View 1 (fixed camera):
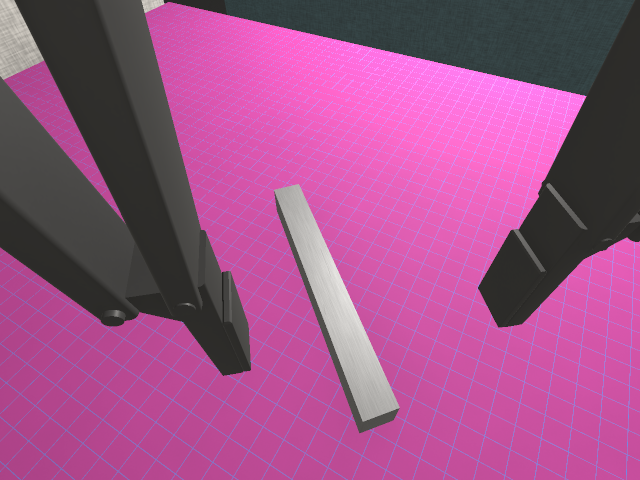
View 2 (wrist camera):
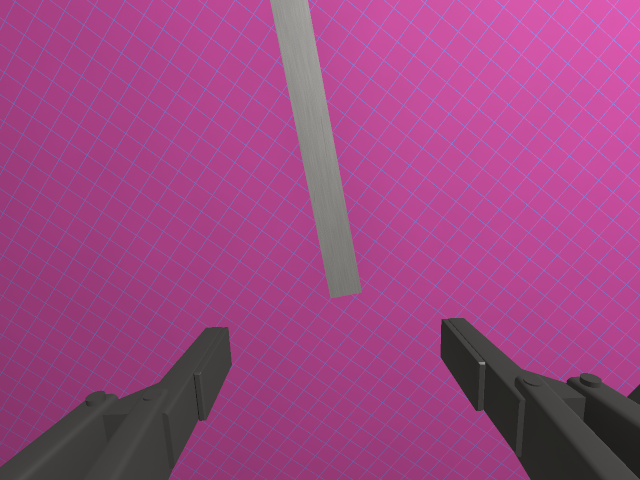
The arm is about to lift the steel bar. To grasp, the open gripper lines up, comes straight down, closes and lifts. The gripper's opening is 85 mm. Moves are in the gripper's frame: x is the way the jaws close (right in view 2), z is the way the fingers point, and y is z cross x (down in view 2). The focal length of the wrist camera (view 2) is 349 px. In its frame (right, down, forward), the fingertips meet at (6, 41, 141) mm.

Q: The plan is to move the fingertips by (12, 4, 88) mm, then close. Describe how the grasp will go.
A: It swings in the fingers, since they grip too far from its center of mass.

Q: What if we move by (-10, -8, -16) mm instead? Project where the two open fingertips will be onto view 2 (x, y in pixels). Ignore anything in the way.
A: (189, 348) and (428, 339)

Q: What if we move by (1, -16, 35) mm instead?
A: (247, 281) and (419, 274)
